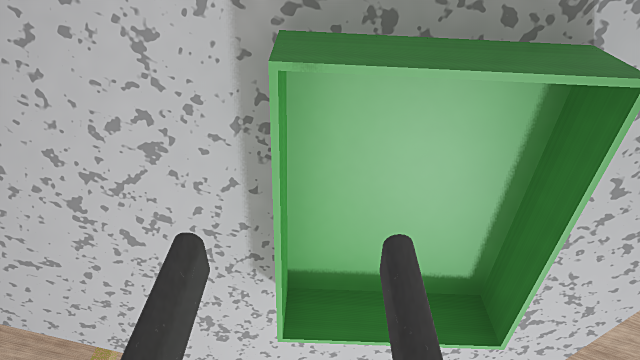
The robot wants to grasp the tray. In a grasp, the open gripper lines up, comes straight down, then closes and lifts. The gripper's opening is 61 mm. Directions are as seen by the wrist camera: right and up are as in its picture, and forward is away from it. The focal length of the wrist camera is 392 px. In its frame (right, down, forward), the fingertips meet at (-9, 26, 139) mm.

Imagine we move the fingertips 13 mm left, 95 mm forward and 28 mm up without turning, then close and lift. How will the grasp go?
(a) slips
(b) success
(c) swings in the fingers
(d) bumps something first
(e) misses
b

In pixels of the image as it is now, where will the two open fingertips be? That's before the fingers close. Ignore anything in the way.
(230, 176) and (333, 177)

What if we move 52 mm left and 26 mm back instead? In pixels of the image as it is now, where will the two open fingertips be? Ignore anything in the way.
(2, 269) and (212, 270)

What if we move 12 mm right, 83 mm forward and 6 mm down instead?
(271, 236) and (379, 237)

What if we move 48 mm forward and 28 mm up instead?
(237, 174) and (364, 175)

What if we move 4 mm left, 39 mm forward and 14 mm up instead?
(223, 205) and (357, 206)

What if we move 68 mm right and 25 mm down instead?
(399, 322) and (572, 324)

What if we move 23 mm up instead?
(208, 188) and (380, 189)

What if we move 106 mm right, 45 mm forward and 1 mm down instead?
(461, 236) and (592, 237)

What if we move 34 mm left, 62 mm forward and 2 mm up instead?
(176, 226) and (295, 227)
